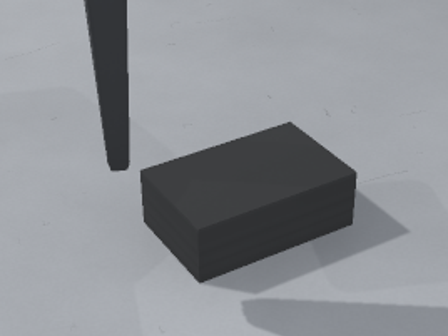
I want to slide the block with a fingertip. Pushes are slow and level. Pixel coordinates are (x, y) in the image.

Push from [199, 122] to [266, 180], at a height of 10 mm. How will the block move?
It slides, and turns clockwise by about 25° (seen from above).
